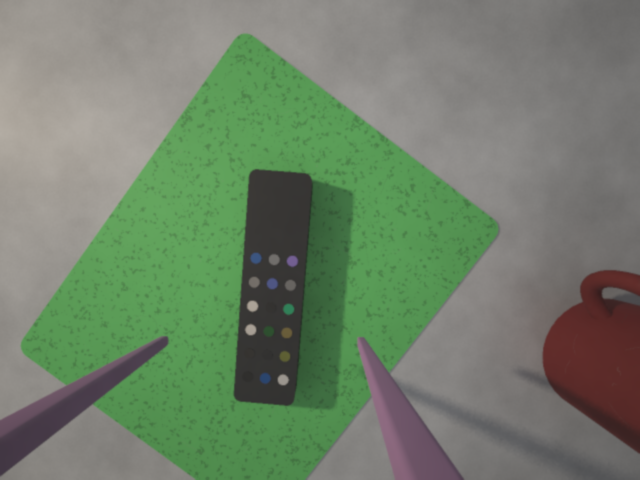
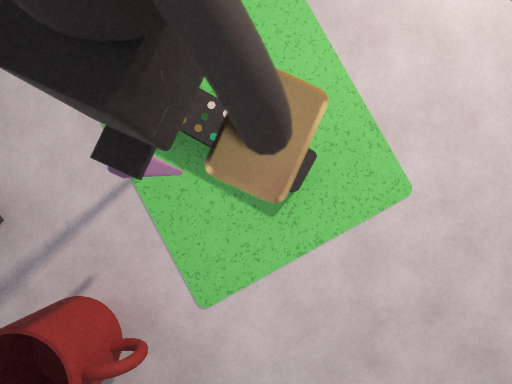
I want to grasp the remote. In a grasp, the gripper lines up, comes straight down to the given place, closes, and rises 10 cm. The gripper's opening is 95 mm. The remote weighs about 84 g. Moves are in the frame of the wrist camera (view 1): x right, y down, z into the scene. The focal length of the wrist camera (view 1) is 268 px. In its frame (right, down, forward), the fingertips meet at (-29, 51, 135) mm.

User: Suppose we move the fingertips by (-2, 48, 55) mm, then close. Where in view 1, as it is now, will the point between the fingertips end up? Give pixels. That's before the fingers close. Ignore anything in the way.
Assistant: (276, 379)

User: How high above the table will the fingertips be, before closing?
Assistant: 7 mm

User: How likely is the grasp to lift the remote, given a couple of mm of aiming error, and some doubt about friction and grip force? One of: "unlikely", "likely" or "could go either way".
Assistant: likely

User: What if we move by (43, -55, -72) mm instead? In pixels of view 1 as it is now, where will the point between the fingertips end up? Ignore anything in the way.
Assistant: (378, 220)
